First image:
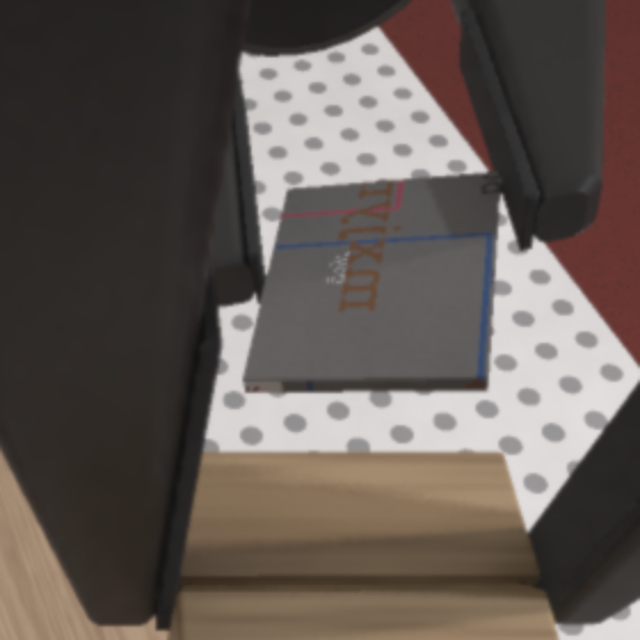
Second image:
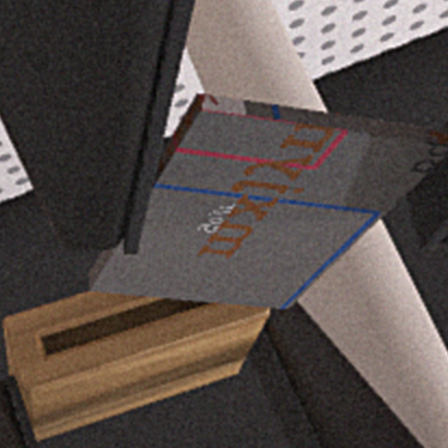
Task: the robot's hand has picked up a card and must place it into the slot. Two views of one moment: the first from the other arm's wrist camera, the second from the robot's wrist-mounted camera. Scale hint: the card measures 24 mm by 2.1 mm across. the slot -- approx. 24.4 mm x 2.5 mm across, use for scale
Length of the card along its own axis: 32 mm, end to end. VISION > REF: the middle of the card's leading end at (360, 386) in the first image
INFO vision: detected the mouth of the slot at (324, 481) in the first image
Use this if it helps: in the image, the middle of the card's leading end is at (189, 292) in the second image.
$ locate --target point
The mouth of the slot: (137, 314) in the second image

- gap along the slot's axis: 9.7 mm

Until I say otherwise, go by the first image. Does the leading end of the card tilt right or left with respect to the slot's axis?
left

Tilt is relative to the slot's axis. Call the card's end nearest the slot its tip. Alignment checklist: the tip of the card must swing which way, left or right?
right
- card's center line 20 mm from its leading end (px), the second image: (267, 196)

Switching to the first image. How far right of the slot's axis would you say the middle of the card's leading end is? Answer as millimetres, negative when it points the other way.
+5.1
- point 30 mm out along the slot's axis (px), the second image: (163, 192)
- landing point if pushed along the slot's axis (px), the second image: (178, 325)

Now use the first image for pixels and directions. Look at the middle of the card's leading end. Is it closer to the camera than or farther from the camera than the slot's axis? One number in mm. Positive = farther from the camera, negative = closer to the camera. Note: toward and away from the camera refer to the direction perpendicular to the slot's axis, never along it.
-1.2
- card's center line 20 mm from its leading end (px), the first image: (380, 254)
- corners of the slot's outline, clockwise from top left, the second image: (40, 335), (223, 277), (231, 294), (47, 354)

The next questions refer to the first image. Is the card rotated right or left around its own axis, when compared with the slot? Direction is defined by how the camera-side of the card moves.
left

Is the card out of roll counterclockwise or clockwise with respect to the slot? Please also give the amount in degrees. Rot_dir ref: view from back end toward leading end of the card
17.2° clockwise
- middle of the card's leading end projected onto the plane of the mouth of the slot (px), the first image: (376, 463)
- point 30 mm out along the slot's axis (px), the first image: (287, 270)

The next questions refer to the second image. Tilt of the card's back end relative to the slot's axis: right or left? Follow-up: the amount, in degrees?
12.7° right

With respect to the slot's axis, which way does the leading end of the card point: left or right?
left
